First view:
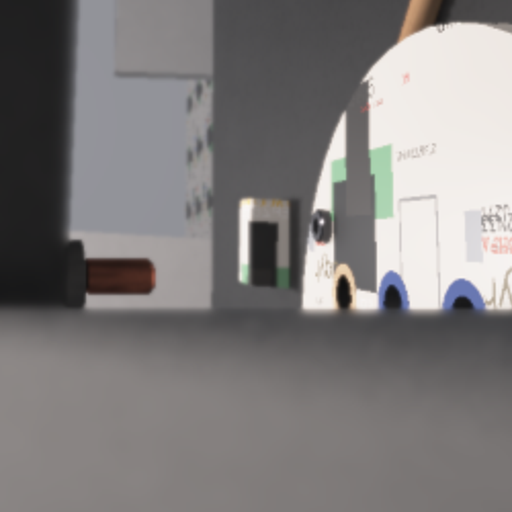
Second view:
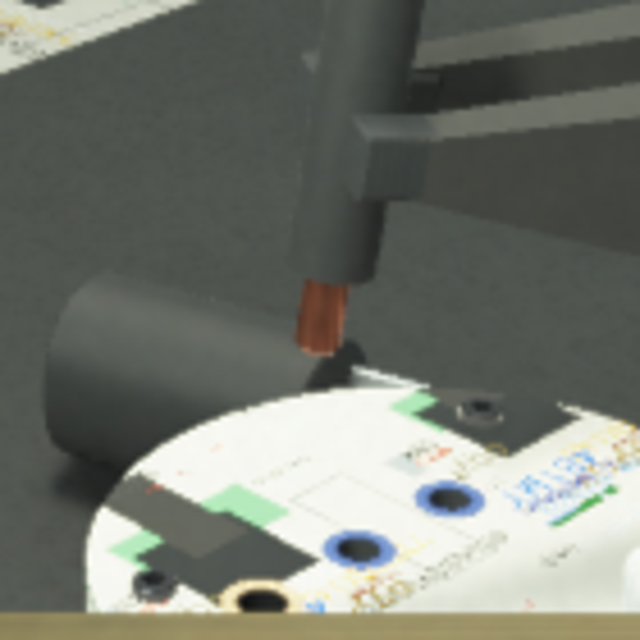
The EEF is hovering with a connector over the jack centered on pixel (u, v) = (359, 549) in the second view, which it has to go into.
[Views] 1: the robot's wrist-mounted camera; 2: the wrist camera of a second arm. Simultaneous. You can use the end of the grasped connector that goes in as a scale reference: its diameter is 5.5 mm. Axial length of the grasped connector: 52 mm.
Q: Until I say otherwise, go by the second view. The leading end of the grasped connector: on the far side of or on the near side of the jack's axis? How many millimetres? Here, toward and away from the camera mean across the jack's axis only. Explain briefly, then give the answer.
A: The second view: tip at (316, 348), jack at (359, 549)
The first view: tip at (153, 276), jack at (393, 307)
Let g be the gap along the axis, d the offset away from the second view's camera, and s the offset to the right in the second view
s ≈ -6.6 mm
In the second view it looks 23.9 mm out along the axis: 0.85 g + 0.53 d + 0.01 s = 23.9
In the first view it looks 32.2 mm out along the axis: 0.92 g - 0.31 d - 0.23 s = 32.2
Solving: g = 31.5 mm, d = -5.4 mm
Answer: near side, 5.4 mm

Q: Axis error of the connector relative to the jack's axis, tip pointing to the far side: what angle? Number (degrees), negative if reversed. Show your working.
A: If it were straight, the connector would be seen about 62° from end-on
It's seen about 65° from end-on
Its rear end leans 65 - 62 = 3° to the far side, so its tip points to the near side
Answer: -3

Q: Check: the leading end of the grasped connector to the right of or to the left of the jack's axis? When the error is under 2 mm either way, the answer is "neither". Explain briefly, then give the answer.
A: Tip at (316, 348), jack at (359, 549)
Gap along the axis ≈ 31.5 mm
Pushed straight in, it lands at (305, 569)
Its miss has a component of 52.3 px left
Scale that way ≈ 7.88 px/mm
Offset = 52.3 / 7.88 = 6.6 mm
Answer: left

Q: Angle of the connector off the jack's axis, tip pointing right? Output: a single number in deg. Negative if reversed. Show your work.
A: Tip at (316, 348)
30 mm back along its center line: (355, 117)
If it were straight, that would be at (326, 118)
The difference has a component of 29.1 px right
At about 8.65 px/mm, that's 29.1 / 8.65 = 3.4 mm
Its rear end leans asin(3.4 / 30) = 7° that way, so its tip points left
Answer: -7
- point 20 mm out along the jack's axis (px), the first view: (243, 296)
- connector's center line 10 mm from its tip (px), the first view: (88, 276)
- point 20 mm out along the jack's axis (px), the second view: (366, 413)
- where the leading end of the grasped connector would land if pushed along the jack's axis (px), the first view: (368, 290)
